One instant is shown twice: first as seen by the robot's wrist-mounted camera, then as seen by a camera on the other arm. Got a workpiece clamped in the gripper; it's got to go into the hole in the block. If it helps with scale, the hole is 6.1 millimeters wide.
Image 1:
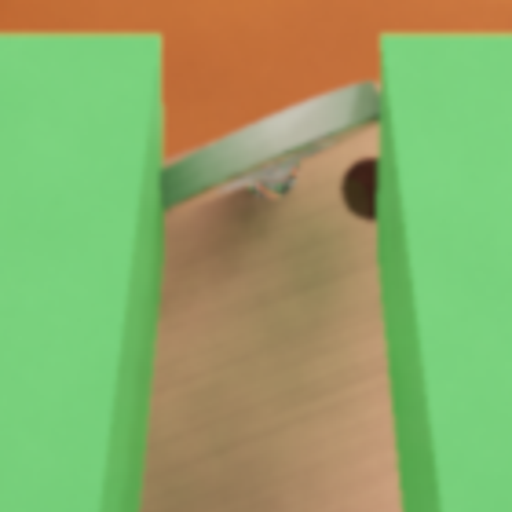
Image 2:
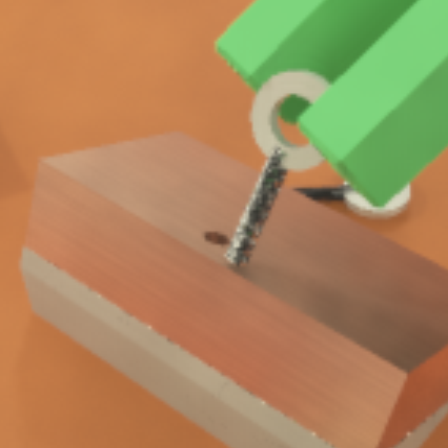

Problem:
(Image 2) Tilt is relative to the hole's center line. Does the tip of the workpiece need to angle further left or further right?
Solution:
Further right
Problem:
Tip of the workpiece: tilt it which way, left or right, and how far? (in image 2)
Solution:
6.3° to the right
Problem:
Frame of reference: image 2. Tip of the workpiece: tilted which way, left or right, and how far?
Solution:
6.3° to the left
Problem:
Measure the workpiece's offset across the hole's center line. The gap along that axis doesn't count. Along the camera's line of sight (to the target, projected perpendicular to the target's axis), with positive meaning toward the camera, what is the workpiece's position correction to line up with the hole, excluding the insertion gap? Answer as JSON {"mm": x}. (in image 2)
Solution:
{"mm": -8.4}
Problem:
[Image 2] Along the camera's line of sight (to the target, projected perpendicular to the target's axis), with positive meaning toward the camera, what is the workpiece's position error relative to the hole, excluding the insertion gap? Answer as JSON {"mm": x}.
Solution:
{"mm": 8.4}
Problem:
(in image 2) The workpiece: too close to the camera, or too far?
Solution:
Too close
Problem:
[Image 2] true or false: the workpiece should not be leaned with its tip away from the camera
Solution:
true
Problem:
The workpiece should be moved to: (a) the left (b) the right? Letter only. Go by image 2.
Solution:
a
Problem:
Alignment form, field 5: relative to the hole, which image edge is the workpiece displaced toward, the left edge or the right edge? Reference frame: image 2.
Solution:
Right edge
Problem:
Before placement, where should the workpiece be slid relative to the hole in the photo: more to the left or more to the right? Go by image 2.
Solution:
It should be slid more to the left.
